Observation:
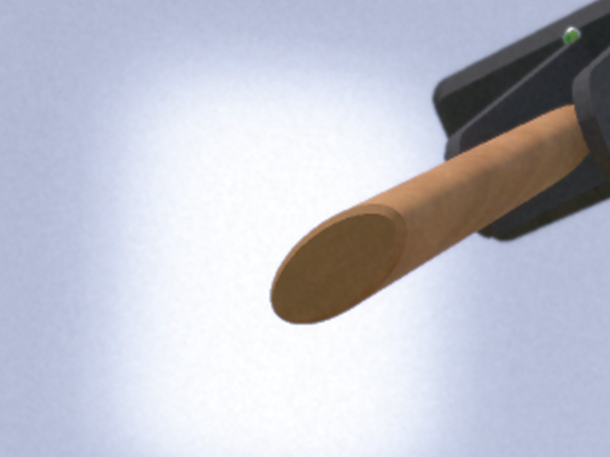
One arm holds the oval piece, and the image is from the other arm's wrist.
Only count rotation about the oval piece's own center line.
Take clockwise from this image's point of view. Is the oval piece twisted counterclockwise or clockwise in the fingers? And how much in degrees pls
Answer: 11° counterclockwise
